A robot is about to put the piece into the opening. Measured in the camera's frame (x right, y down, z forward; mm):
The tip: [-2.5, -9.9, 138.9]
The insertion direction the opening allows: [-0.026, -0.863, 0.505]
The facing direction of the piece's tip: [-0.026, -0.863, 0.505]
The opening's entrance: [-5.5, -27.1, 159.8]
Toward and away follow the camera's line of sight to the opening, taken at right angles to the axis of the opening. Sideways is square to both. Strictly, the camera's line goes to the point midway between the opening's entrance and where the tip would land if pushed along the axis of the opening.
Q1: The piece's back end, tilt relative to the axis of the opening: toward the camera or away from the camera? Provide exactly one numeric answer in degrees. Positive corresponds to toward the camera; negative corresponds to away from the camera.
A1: 0.0
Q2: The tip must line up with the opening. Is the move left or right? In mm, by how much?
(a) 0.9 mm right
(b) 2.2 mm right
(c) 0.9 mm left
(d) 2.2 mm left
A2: d
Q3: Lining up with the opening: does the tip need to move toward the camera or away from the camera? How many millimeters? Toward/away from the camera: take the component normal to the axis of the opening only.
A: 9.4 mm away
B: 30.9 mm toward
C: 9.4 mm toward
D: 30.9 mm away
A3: A
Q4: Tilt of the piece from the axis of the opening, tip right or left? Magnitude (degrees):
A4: 0.0°
